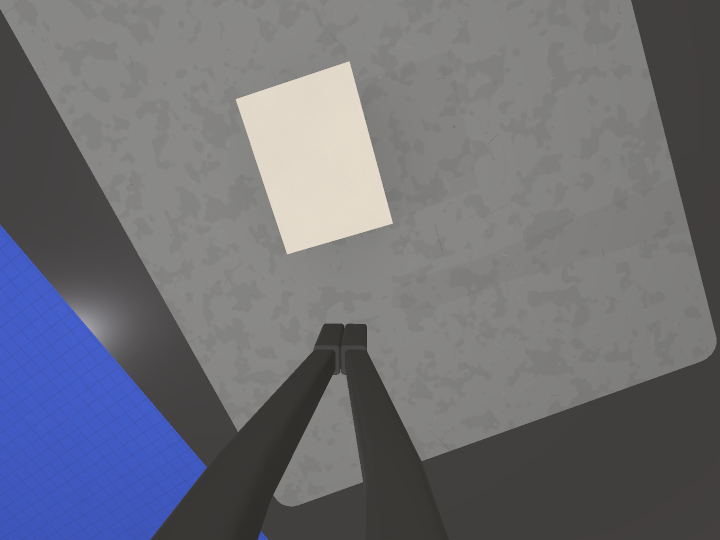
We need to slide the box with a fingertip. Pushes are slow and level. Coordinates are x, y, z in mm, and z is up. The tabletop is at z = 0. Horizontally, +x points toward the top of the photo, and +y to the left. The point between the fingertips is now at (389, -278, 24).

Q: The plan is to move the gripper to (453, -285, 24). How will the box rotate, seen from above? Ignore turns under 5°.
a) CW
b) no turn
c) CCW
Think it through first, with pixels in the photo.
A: The push goes from (344, 335) to (359, 197).
In the photo, it goes mostly up.
The center of mass is at (322, 169). Projected to the push's height, it's at (319, 166).
The push's line passes right of the center of mass.
Pushing up, right of the center of mass, turns it counterclockwise.
Answer: c

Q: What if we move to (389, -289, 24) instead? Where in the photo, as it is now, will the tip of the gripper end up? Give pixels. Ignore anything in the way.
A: (368, 335)

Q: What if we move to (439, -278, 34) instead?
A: (342, 229)

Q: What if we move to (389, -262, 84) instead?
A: (272, 420)
